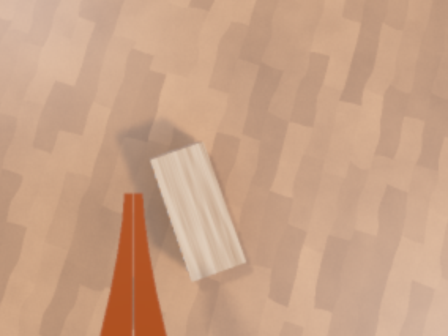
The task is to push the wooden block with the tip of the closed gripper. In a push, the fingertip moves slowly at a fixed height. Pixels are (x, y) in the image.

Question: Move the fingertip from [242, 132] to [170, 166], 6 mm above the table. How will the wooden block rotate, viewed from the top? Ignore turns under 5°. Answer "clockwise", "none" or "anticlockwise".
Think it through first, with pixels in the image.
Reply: In the image, it goes mostly left.
The center of mass is at [194, 207].
The push's line passes above the center of mass.
Pushing left, above the center of mass, turns it counterclockwise.
Answer: anticlockwise
